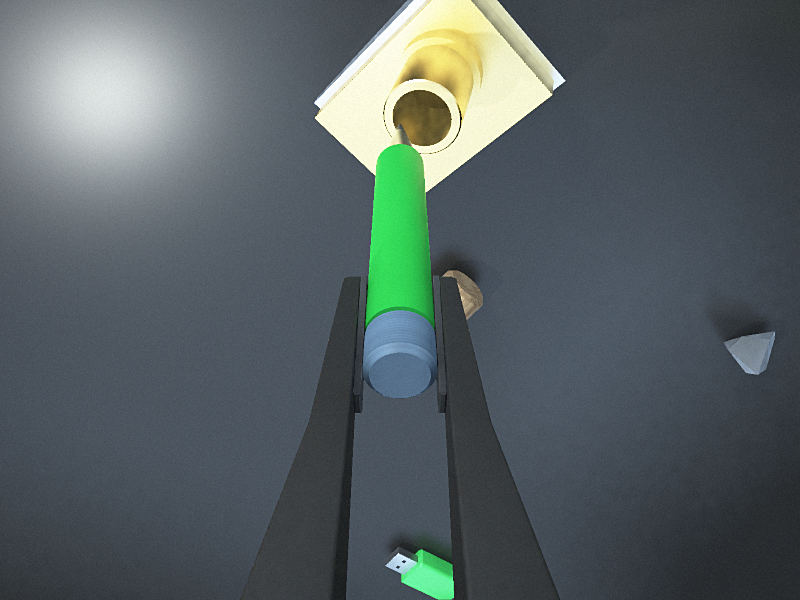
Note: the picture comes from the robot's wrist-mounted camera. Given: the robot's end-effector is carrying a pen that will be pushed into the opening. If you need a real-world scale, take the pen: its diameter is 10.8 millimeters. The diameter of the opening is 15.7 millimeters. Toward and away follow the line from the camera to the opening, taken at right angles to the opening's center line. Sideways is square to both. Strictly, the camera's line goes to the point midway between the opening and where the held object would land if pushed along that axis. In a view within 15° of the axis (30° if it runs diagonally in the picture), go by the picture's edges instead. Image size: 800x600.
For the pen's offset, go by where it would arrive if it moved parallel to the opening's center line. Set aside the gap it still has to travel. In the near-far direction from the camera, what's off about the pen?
It's too far from the camera.

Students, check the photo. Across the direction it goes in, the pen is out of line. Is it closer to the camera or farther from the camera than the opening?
Farther

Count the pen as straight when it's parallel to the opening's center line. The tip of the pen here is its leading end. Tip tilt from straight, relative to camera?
9° away from the camera.

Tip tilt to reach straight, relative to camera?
9° toward the camera.

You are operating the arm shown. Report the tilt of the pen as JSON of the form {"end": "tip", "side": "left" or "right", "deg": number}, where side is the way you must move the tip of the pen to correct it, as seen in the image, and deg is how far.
{"end": "tip", "side": "right", "deg": 9}

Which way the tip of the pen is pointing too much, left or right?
It points too much to the left.

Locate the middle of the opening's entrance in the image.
[421, 118]

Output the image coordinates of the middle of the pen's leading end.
[399, 126]

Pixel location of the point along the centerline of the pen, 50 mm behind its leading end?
[399, 224]

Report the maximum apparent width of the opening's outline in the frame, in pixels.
61 px

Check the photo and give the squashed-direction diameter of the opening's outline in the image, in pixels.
55 px

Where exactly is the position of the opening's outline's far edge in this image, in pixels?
[410, 143]

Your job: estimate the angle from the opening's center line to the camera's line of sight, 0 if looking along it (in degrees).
28°

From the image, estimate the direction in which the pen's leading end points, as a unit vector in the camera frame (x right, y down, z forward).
[0.00, -0.59, 0.81]

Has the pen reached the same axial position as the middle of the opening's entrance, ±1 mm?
no

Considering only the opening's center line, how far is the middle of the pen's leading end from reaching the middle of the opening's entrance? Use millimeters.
4.8 mm

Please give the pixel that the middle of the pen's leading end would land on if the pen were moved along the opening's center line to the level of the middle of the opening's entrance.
[403, 117]

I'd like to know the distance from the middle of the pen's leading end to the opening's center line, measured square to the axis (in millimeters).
4.8 mm
